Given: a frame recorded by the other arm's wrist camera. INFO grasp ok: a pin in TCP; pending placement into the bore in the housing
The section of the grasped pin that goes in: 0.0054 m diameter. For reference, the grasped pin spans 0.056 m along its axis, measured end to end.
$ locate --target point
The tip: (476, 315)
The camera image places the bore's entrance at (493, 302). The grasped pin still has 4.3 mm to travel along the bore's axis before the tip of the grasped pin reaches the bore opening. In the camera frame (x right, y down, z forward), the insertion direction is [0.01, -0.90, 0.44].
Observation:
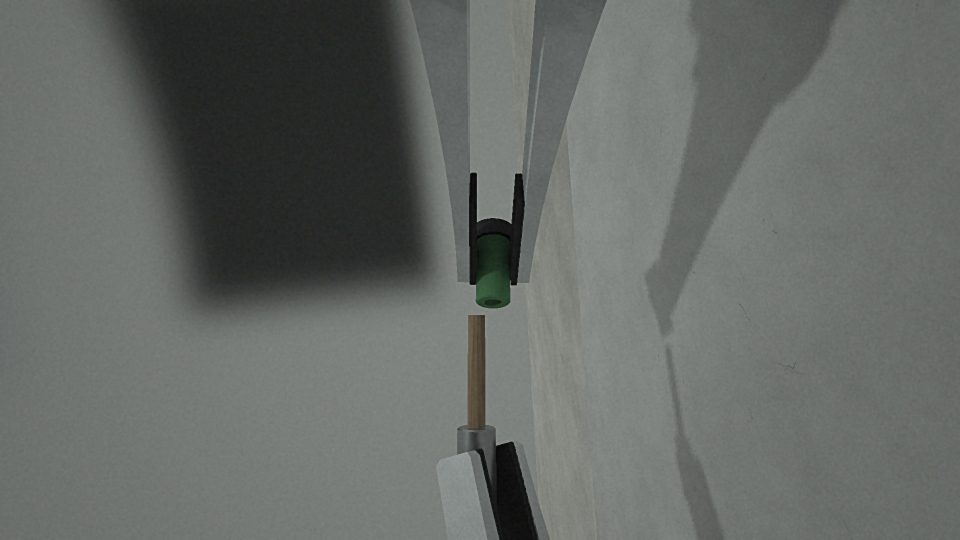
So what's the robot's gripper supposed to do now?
Tilt the pin's rear end 16 deg closer to the camera, pivoting on its tip. Move the pin 5.2 mm right. Then slide it straight in.
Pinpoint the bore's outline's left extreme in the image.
(484, 302)
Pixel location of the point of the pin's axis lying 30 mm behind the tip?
(476, 415)
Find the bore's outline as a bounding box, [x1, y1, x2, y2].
[484, 299, 502, 305]
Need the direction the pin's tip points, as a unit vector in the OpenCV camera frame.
[0.00, -0.98, 0.17]
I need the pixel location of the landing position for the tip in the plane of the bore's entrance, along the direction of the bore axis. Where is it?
(476, 302)
